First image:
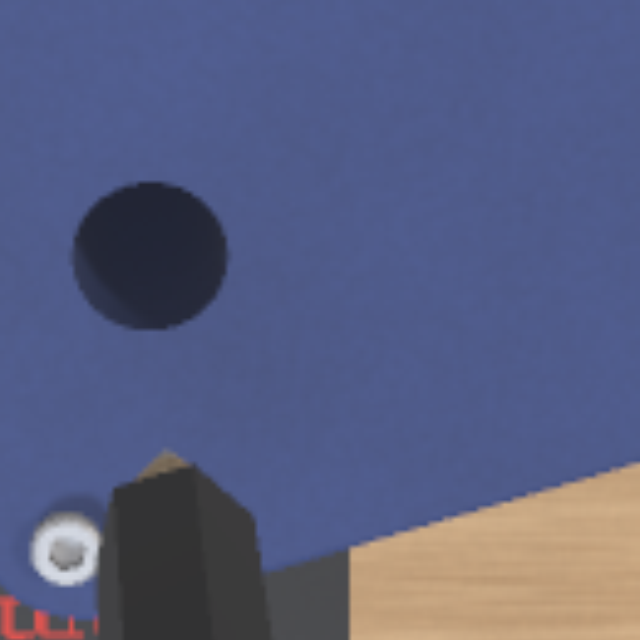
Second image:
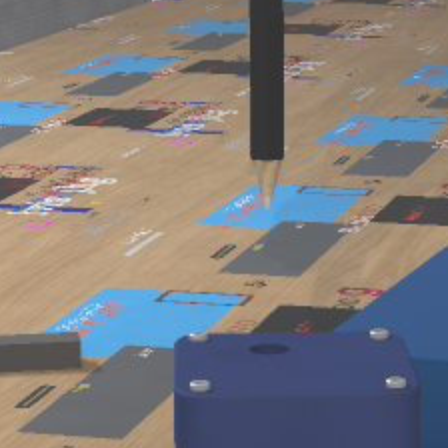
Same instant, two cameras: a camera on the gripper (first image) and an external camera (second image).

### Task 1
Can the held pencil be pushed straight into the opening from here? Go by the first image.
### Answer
Yes. It's lined up and straight, so push it straight in.
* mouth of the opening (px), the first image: (150, 256)
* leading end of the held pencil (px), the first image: (166, 458)
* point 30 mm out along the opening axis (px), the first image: (165, 437)
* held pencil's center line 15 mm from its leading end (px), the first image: (177, 568)
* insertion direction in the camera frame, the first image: [0.00, -0.24, 0.97]
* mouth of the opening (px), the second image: (269, 349)
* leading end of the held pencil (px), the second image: (267, 208)
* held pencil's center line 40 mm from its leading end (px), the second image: (266, 26)
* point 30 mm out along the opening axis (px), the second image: (269, 217)
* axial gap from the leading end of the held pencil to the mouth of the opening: 32.0 mm
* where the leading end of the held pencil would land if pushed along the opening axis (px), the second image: (267, 349)
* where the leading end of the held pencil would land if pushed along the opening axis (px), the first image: (149, 263)
